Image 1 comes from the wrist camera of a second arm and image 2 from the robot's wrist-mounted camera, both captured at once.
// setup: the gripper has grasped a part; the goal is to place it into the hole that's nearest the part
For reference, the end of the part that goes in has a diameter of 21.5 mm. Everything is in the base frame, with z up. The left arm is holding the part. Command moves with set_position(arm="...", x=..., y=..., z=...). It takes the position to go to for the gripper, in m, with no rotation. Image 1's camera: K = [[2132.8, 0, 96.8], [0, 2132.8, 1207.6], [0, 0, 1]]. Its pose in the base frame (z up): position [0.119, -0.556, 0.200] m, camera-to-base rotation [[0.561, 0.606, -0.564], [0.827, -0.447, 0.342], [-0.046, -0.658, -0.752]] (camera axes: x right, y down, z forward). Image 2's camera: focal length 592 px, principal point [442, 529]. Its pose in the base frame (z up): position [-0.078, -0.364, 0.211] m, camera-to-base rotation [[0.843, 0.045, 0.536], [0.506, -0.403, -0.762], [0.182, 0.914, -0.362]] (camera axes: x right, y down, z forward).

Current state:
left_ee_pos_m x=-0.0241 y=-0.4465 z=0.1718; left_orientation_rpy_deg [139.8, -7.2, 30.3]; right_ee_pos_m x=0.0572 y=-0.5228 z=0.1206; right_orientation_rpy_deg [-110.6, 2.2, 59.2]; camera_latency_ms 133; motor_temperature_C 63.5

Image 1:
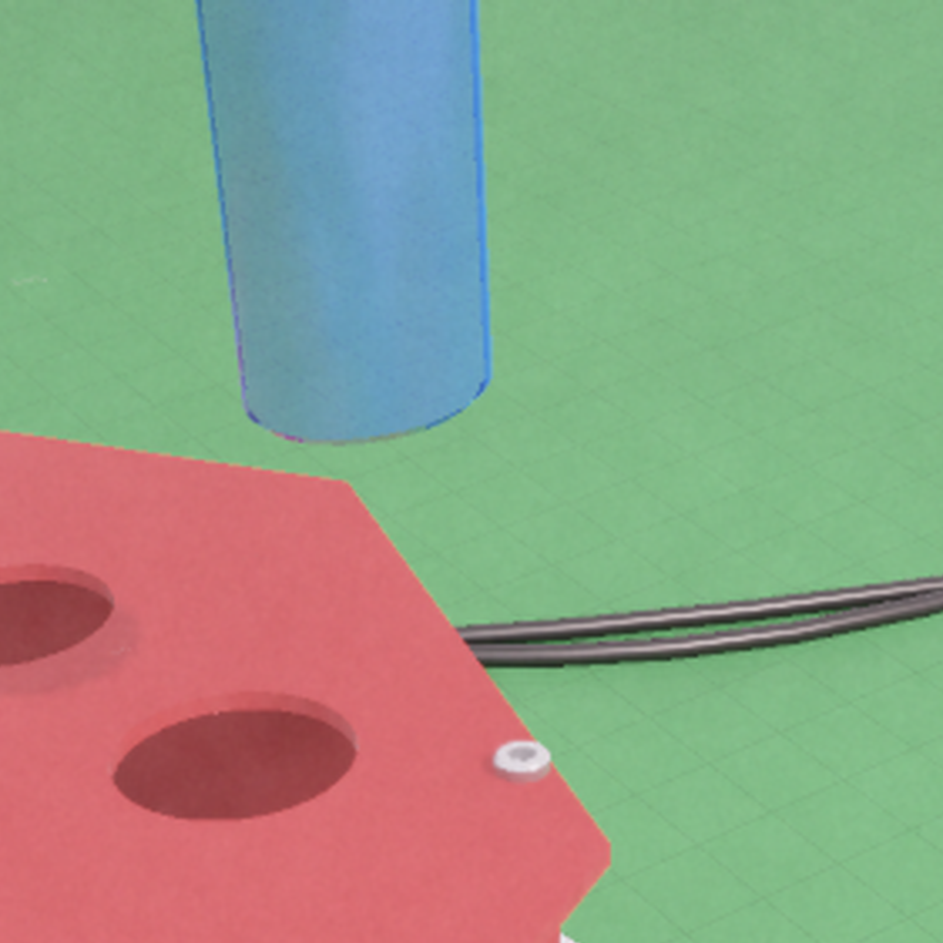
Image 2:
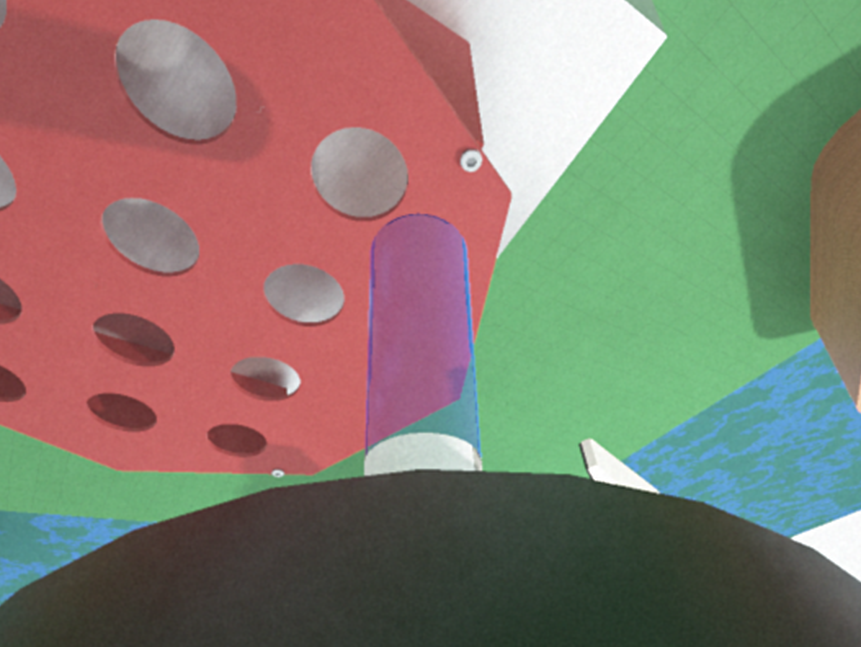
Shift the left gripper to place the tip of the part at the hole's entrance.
set_position(arm="left", x=-0.0285, y=-0.4576, z=0.1364)
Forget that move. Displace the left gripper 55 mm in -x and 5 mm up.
set_position(arm="left", x=-0.0791, y=-0.4465, z=0.1768)
